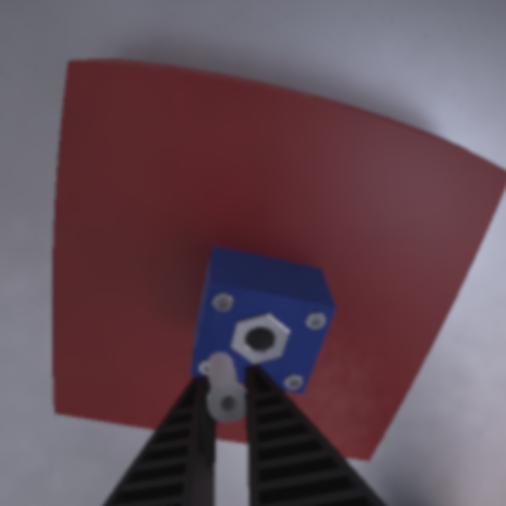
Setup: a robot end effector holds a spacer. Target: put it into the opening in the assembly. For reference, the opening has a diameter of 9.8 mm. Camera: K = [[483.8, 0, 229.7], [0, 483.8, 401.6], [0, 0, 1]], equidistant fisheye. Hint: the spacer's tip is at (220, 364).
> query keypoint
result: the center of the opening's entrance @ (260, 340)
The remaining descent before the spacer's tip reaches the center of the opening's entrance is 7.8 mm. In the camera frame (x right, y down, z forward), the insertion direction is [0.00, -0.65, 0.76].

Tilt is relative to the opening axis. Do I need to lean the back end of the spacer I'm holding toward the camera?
No.
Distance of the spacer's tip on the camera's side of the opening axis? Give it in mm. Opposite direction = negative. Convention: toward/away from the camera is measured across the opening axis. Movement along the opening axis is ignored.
-4
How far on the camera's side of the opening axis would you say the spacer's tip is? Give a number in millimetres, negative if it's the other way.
-4
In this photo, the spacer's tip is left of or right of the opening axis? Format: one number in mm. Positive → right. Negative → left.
-13
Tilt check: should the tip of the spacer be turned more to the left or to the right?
right
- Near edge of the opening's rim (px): (260, 327)
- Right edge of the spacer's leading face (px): (232, 363)
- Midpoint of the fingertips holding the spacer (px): (230, 384)
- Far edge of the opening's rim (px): (260, 352)
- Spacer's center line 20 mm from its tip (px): (225, 387)
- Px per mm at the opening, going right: 3.1
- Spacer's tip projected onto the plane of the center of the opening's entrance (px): (220, 350)
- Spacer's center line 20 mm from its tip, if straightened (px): (218, 405)
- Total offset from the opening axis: 14 mm
